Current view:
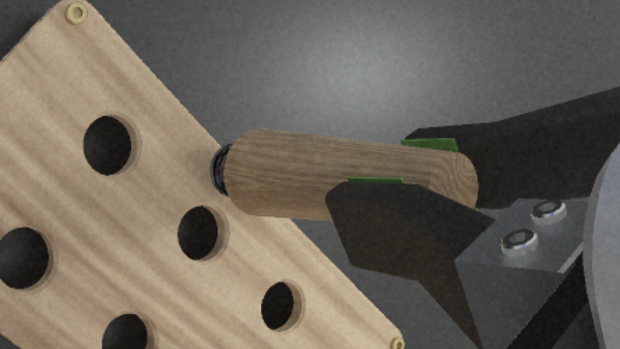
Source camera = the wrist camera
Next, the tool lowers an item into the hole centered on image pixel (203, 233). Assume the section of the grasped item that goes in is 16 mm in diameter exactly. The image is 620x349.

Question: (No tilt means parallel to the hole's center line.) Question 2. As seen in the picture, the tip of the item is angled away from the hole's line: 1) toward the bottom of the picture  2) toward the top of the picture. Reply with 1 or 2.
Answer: 2
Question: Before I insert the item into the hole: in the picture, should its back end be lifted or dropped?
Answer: Lifted
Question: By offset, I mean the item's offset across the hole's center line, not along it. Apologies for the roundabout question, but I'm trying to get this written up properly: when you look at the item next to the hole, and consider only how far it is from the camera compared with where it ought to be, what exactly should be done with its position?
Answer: Move it closer to the camera
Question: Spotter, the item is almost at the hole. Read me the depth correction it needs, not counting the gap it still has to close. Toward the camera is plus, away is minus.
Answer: +4.8 mm
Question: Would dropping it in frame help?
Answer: Yes
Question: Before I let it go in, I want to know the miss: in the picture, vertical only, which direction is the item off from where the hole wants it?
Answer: Up
